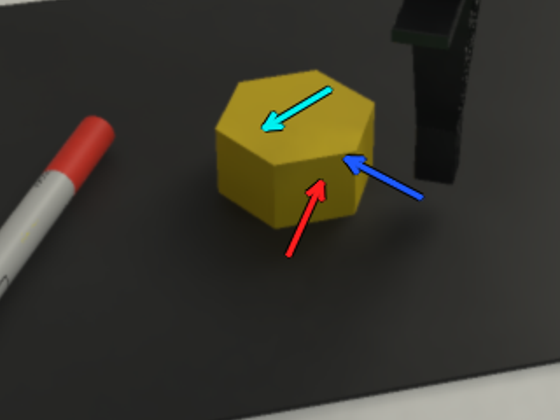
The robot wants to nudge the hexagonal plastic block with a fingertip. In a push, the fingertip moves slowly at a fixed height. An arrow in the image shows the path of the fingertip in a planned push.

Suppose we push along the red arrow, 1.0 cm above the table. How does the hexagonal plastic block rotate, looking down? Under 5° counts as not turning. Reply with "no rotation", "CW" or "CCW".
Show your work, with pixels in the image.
The push goes from (288, 254) to (321, 183).
In the image, it goes mostly up.
The center of mass is at (296, 147). Projected to the push's height, it's at (296, 160).
The push's line passes right of the center of mass.
Pushing up, right of the center of mass, turns it counterclockwise.
Answer: CCW
